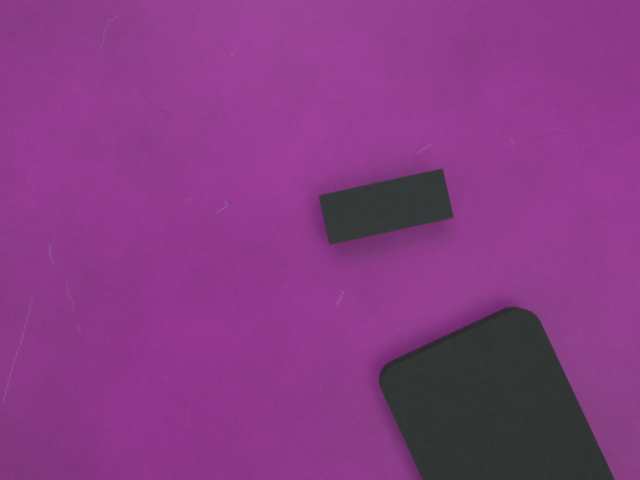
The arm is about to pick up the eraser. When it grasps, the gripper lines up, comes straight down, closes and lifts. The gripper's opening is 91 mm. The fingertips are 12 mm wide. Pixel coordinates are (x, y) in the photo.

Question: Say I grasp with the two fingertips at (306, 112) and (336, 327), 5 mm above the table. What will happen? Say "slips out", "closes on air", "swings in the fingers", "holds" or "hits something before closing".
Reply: holds
